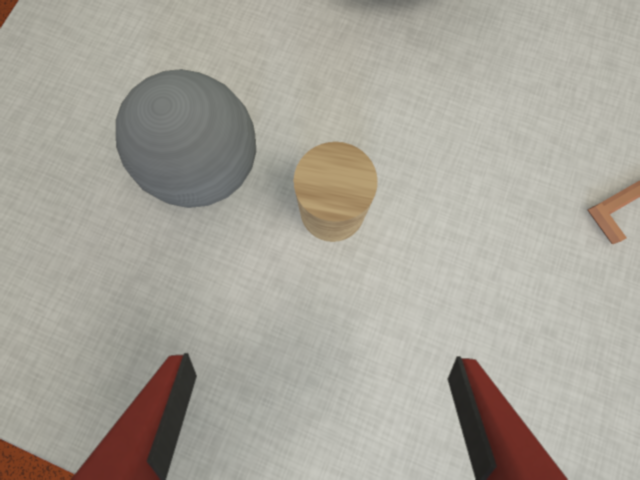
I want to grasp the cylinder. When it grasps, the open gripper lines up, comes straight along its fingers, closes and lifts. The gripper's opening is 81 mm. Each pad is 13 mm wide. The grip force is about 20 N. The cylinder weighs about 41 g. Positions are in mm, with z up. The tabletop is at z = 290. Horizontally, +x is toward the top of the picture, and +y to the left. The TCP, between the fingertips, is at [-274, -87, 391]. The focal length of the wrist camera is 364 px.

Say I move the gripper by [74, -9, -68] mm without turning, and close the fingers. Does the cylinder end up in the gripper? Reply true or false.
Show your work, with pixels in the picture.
Open fingertips: [263, 202] and [414, 203]
Their height above the table: 33 mm
Way in: clear.
The fingers overlap it by 24 mm from their tips.
Width at the pads: 40 mm
Once gripped, the pads press on it about 5° from head-on.
Weight: about 41 g
Center of mass: [333, 197]
The pads can hold that.
Answer: true

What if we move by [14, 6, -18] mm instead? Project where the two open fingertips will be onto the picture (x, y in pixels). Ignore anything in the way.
[196, 317] and [415, 319]

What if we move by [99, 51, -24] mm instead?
[109, 116] and [297, 117]

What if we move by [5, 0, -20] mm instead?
[213, 342] and [431, 345]

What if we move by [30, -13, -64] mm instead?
[266, 283] and [427, 285]

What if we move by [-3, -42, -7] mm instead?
[326, 369] and [573, 372]

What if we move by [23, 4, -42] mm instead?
[220, 296] and [404, 298]

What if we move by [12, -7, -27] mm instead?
[235, 322] and [442, 325]
